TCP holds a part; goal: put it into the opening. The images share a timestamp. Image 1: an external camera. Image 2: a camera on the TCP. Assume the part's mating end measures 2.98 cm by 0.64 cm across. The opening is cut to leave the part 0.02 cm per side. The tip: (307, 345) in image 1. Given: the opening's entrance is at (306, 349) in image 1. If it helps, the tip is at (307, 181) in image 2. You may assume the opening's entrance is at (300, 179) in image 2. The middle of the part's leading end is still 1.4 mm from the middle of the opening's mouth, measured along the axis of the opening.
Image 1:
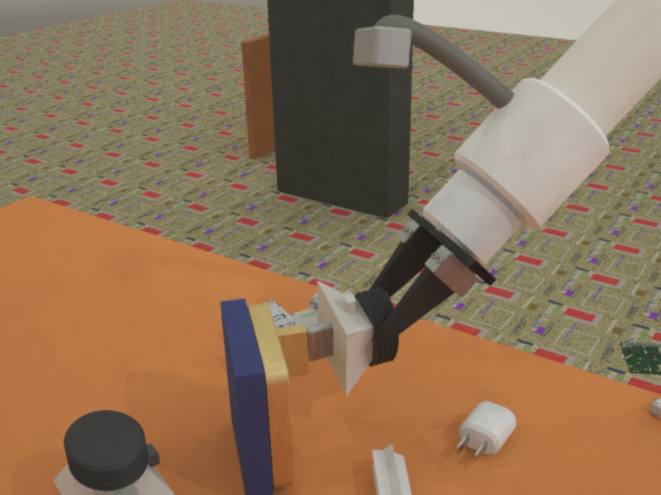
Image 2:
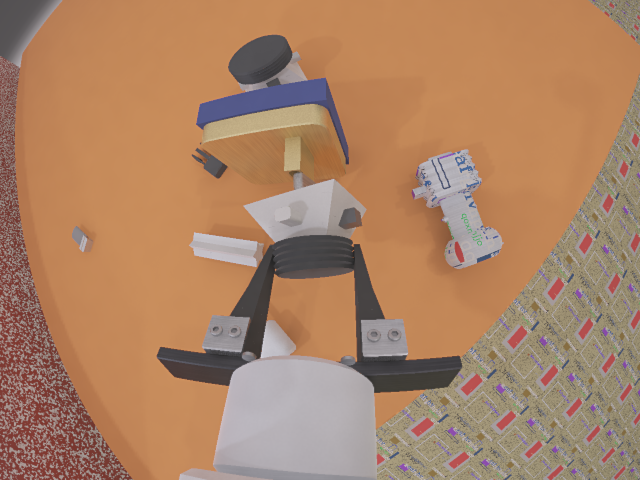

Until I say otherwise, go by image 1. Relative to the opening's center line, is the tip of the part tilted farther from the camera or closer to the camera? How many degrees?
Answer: Closer, 4°

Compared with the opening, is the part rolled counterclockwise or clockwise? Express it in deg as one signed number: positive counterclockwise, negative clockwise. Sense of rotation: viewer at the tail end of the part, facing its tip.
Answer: 12

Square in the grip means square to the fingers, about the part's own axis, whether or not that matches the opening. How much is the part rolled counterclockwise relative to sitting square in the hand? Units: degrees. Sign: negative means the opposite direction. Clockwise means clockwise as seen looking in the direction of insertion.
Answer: 21

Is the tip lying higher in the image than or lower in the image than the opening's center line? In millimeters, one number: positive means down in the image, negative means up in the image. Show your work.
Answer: Tip at (307, 345), opening at (306, 349)
Gap along the axis ≈ 1.4 mm
Pushed straight in, it lands at (305, 345)
Its miss has a component of 3.9 px up in the image
Scale that way ≈ 1.53 px/mm
Offset = 3.9 / 1.53 = 2.5 mm
So: -2.5

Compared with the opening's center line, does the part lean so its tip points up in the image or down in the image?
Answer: Down

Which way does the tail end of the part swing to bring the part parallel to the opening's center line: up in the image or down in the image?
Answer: Down

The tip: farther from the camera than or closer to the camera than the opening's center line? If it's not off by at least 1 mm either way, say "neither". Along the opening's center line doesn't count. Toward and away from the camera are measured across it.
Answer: Farther

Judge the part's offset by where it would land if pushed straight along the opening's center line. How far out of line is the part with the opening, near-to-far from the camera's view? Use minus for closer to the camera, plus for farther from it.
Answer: +3.7 mm
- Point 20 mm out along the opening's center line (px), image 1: (336, 344)
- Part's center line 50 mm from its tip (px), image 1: (377, 326)
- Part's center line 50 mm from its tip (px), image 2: (315, 261)
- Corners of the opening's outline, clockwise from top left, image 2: (287, 171), (298, 170), (311, 186), (301, 187)
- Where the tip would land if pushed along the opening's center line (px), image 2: (307, 178)
